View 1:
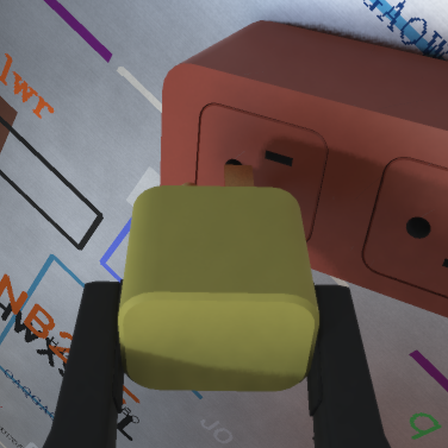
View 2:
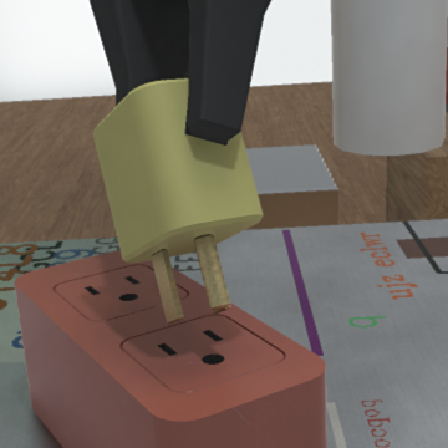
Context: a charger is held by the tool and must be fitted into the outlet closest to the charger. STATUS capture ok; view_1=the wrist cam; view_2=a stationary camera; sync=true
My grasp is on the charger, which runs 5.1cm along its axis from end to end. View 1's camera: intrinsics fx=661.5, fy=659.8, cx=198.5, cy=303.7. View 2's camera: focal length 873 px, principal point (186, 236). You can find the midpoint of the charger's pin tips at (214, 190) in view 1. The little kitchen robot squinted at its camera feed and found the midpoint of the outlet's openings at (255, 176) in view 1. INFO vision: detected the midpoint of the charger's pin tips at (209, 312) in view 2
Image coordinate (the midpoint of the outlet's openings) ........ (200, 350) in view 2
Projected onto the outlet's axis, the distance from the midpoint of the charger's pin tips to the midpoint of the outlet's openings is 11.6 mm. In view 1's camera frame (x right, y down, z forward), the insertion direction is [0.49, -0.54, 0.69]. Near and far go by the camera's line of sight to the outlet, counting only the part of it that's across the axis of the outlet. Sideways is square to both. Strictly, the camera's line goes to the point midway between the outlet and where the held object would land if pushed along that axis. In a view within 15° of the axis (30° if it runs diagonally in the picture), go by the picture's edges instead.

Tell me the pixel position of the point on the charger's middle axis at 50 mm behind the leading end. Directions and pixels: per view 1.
(217, 346)
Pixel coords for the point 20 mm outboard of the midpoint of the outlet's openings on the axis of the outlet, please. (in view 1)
(217, 212)
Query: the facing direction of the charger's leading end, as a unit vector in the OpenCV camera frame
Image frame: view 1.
[0.01, -0.69, 0.73]
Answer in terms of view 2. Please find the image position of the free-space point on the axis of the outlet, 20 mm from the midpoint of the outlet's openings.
(195, 272)
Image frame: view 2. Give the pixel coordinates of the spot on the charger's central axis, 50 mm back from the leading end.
(158, 108)
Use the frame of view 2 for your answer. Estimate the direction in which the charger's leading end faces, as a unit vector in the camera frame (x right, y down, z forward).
[0.24, 0.96, -0.15]
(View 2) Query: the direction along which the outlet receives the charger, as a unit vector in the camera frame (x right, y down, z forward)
[0.07, 0.94, 0.33]
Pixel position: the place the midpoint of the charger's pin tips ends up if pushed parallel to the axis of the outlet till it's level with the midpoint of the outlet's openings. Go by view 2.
(212, 357)
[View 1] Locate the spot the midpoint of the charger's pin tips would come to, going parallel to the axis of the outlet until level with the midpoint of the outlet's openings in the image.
(236, 170)
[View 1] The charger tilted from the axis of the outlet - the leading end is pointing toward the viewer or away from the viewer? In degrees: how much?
Away, 15°
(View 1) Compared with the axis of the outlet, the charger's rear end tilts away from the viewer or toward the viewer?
Toward
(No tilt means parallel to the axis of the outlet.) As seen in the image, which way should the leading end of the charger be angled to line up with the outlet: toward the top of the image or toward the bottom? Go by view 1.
bottom
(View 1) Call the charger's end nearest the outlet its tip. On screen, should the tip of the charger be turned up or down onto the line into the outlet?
down
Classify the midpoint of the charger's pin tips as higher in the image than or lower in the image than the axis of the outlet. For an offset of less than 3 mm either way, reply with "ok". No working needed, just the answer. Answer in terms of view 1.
Higher
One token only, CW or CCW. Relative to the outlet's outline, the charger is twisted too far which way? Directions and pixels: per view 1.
CCW
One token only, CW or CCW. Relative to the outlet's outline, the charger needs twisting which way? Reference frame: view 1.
CW
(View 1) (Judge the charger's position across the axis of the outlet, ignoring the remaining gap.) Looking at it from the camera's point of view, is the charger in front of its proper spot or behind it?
behind
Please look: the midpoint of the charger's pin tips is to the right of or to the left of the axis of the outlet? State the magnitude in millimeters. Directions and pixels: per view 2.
Right, 2.6 mm
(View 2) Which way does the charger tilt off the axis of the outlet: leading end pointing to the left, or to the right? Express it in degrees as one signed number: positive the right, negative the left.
10
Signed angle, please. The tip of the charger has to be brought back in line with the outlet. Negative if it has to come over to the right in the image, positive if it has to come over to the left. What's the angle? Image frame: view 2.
10°
